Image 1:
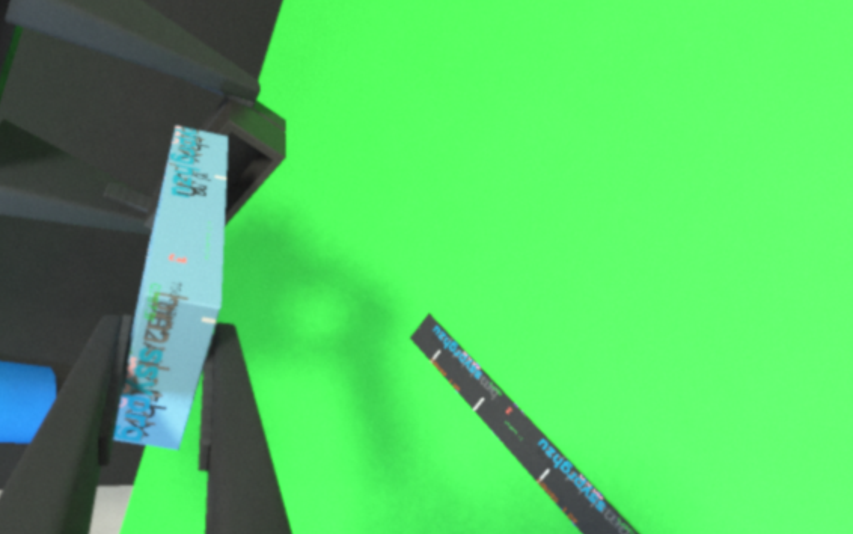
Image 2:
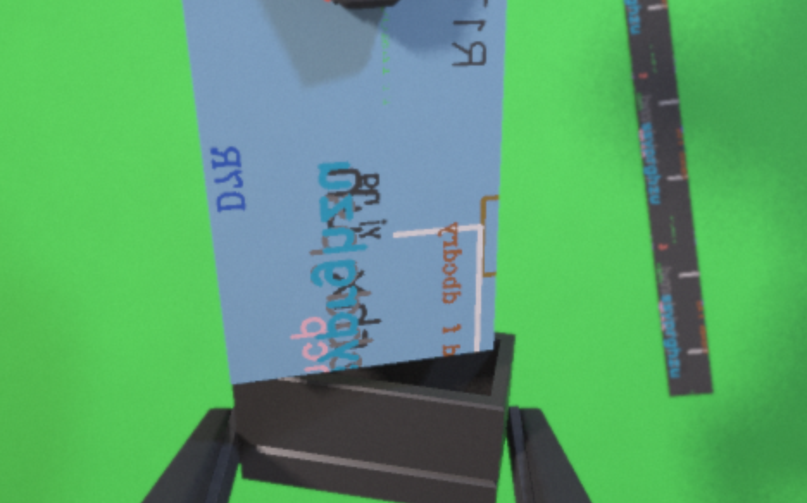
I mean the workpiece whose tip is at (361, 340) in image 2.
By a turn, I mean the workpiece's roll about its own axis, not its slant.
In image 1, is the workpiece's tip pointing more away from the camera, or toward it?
away

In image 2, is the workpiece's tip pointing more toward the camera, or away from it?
away

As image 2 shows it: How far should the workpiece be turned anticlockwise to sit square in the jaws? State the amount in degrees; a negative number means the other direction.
8

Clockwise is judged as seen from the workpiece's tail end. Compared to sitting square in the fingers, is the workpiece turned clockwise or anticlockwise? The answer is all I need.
clockwise
